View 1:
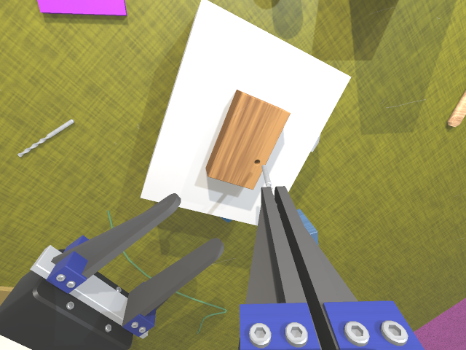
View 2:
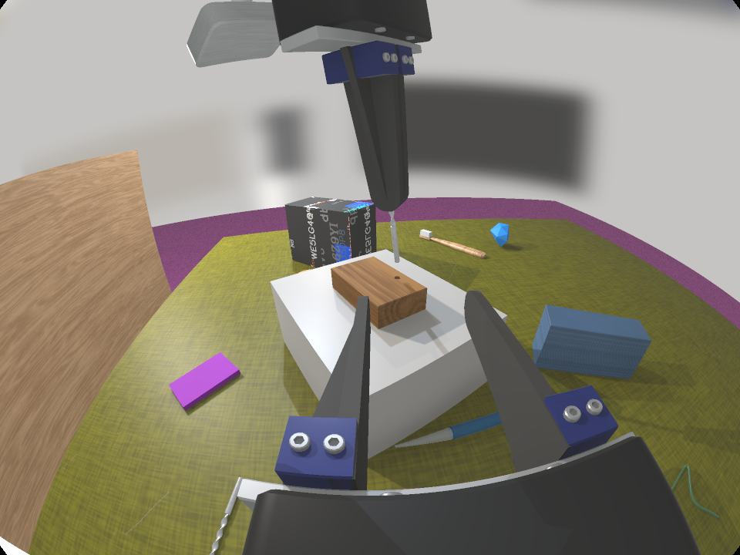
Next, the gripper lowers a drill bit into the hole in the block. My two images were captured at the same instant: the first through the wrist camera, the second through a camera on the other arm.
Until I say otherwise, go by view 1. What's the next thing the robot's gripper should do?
Tilt the drill bit's tail end 12° right, pivoting on its leading end. Move the drill bit 1.5 mm left and 1.3 mm toward the bottom of the picture. Then guide it straight in.
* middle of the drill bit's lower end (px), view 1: (263, 166)
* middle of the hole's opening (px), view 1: (257, 162)
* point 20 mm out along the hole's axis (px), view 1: (265, 173)
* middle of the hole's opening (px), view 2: (397, 277)
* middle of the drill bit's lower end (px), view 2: (397, 261)
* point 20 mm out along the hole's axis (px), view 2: (397, 251)
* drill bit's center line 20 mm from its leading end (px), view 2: (394, 236)
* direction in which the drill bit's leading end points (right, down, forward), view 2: [0.15, 0.79, 0.59]
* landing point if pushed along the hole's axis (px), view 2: (397, 276)
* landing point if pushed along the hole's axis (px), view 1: (259, 160)
